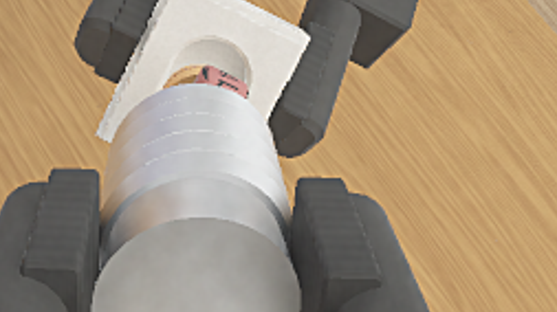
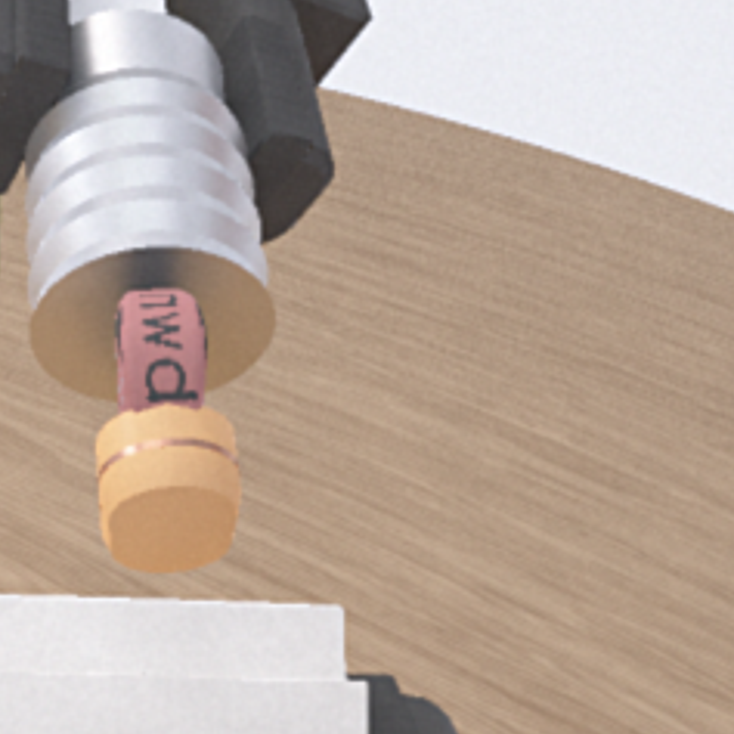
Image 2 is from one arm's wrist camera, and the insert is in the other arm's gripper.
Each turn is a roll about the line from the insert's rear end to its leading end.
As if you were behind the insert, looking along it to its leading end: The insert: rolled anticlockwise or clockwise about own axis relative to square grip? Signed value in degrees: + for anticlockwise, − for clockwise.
-25

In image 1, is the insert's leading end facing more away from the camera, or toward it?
Away
